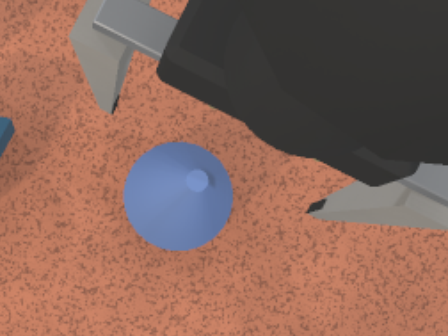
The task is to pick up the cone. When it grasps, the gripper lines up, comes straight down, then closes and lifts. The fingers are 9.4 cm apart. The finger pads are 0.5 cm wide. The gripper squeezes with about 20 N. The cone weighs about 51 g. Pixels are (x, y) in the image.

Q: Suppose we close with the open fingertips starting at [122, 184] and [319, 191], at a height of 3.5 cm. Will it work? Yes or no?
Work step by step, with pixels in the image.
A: Way in: clear.
The fingers overlap it by 2.0 cm from their tips.
Width at the pads: 2.7 cm
Once gripped, the pads press on it about 25° from head-on.
Weight: about 51 g
Center of mass: [183, 192], 0.1 cm horizontally from the middle of where it's gripped
The pads can hold that.
Answer: Yes
